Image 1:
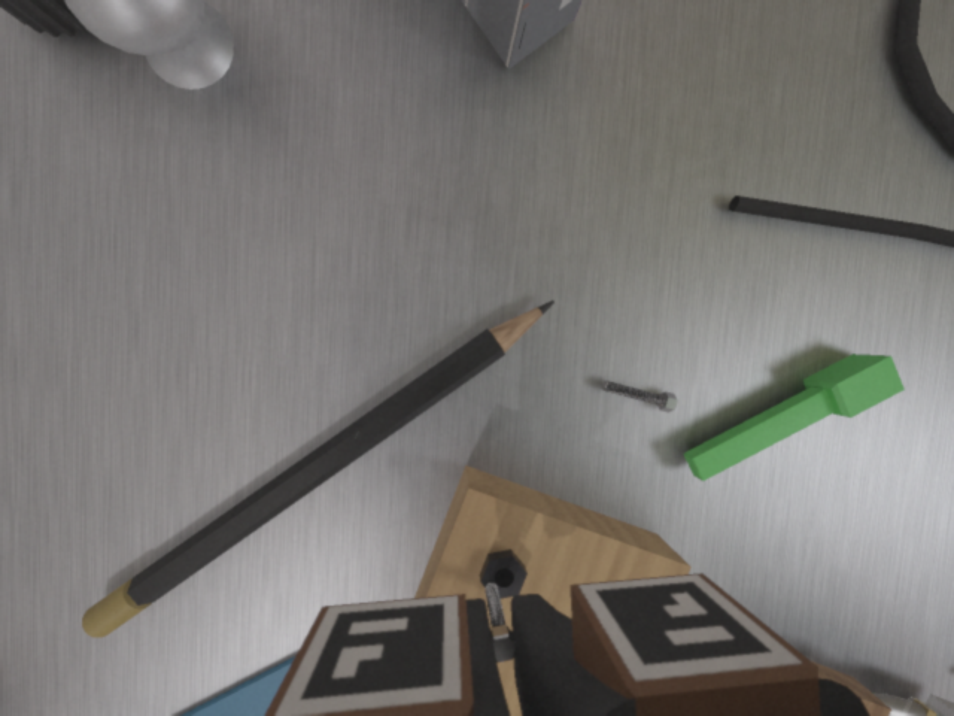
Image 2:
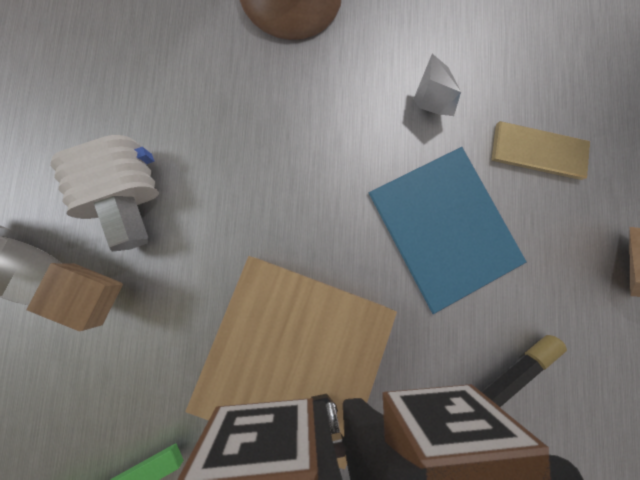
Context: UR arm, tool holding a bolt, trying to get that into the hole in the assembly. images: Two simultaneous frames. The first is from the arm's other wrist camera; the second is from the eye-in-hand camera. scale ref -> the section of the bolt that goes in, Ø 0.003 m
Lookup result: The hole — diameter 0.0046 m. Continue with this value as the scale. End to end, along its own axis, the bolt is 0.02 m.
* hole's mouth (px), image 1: (504, 578)
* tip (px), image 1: (491, 589)
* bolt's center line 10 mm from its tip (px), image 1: (496, 616)
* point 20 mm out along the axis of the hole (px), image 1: (519, 646)
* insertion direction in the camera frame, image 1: [-0.07, -0.07, 1.00]
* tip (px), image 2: (330, 406)
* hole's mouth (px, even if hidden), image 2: (321, 413)
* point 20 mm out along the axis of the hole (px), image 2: (327, 454)
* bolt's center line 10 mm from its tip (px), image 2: (334, 425)
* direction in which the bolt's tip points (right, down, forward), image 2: [-0.06, 0.02, 1.00]
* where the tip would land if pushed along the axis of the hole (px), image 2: (330, 405)
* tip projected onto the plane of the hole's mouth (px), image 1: (491, 588)

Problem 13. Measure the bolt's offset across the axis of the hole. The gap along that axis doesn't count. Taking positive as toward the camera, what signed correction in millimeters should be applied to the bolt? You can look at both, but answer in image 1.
+2 mm

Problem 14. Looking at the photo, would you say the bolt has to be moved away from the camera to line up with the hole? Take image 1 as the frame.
No

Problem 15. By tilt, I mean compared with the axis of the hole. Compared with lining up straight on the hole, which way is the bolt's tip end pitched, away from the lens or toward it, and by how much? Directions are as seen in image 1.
Away from the lens, 5°

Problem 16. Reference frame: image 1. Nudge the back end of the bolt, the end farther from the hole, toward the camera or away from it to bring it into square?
Away from it
